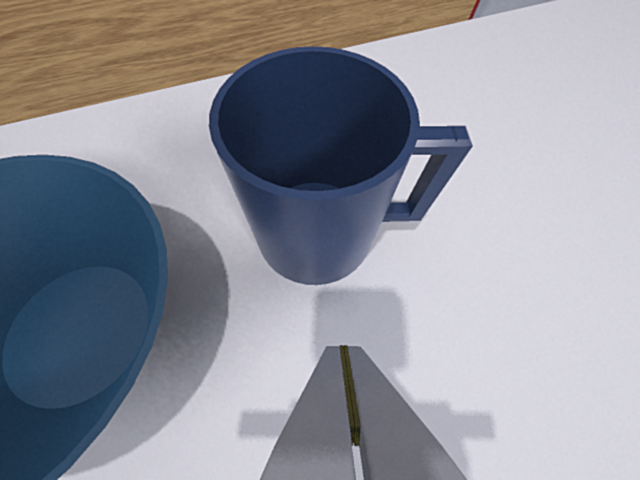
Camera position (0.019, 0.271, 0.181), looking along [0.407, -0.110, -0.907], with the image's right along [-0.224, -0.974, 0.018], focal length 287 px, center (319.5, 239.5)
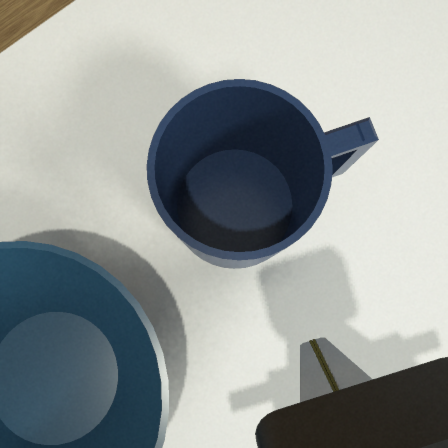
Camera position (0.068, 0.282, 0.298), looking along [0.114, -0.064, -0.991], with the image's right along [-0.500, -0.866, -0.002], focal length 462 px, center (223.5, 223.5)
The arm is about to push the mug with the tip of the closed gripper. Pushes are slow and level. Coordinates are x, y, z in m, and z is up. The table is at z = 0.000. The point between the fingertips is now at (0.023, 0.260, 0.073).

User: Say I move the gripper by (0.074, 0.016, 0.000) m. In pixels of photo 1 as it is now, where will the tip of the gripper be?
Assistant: (266, 189)

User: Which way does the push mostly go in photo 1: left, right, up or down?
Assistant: up

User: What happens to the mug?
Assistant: It slides, and turns clockwise by about 25° (seen from above).

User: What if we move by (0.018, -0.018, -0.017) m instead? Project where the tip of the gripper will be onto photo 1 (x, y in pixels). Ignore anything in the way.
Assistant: (367, 302)

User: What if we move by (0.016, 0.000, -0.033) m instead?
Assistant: (328, 321)

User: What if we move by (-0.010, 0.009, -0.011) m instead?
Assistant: (323, 388)

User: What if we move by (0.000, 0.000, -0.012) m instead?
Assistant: (340, 354)

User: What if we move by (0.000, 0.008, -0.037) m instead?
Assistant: (319, 361)

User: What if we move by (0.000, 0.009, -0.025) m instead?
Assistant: (317, 361)
